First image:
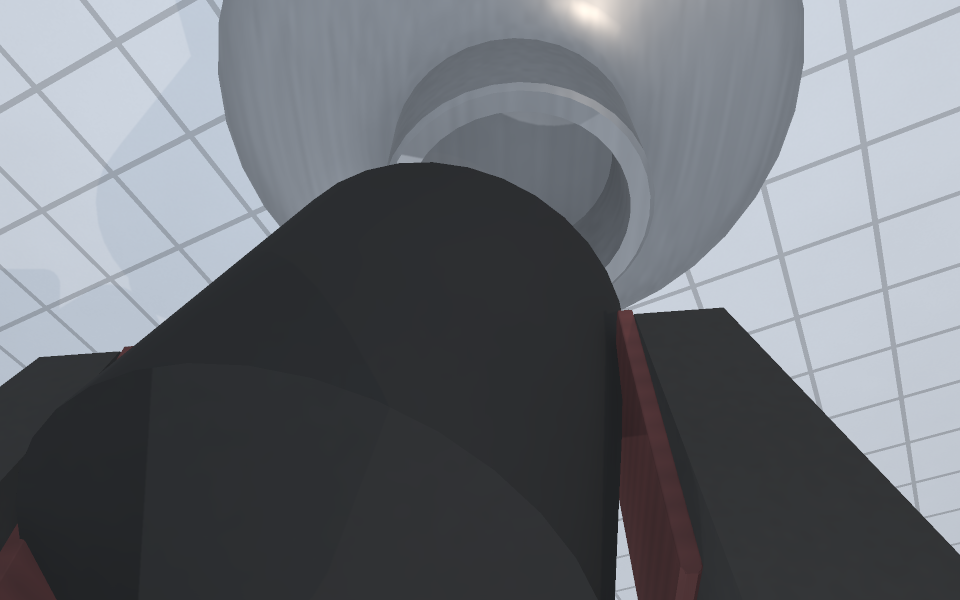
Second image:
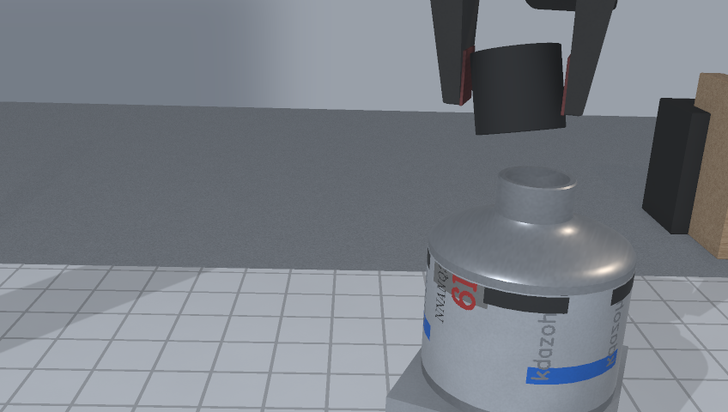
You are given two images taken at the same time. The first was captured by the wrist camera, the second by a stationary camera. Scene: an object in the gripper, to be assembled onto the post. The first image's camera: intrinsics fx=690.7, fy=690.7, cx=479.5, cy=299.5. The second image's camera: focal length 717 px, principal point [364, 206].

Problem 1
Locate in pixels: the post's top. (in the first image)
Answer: [517, 218]

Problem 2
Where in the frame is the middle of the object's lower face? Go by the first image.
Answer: [440, 338]

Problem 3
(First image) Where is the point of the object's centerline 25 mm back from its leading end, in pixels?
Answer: [317, 584]

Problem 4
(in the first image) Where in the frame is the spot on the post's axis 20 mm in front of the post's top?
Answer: [528, 356]

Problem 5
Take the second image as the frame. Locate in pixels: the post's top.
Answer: [537, 176]

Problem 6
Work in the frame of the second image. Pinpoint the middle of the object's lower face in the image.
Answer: [520, 131]

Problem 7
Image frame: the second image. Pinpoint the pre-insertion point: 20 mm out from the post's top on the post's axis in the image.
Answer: [543, 119]

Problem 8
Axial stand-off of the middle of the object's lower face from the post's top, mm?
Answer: 15.6 mm

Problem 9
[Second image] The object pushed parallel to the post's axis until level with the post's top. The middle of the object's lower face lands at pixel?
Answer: [515, 175]

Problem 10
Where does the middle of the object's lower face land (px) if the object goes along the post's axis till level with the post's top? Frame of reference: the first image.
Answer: [447, 236]

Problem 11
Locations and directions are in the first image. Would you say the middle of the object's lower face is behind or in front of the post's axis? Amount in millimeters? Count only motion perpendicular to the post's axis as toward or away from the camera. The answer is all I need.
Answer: Behind, 2.0 mm

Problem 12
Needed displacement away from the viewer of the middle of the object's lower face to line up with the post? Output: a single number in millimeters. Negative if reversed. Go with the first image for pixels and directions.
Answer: -2.0

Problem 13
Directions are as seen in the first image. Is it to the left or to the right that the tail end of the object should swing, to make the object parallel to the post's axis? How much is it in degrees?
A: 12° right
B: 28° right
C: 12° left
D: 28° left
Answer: A

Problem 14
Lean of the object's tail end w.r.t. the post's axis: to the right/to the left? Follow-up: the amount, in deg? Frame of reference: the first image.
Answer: Left, 12°

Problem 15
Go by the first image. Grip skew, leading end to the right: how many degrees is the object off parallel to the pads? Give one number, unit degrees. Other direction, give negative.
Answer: 11

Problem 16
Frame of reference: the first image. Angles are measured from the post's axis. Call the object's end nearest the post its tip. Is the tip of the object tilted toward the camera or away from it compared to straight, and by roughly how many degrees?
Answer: Away from the camera, 10°

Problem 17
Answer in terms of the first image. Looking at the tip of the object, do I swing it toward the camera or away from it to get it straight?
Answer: Toward

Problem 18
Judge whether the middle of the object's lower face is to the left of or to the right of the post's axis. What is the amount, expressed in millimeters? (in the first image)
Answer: Left, 7.0 mm

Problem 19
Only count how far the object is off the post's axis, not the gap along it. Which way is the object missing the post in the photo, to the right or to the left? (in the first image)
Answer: It's missing it to the left.

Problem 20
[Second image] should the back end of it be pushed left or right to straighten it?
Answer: right

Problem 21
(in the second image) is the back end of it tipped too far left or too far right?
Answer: left

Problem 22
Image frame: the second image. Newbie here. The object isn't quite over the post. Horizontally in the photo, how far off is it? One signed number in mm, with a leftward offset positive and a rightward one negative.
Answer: +7.3 mm

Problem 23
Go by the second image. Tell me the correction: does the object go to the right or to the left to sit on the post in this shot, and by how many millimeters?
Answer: To the right, 7.3 millimeters

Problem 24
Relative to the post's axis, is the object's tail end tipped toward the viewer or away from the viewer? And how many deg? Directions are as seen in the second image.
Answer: Away, 12°

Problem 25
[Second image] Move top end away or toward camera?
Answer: toward
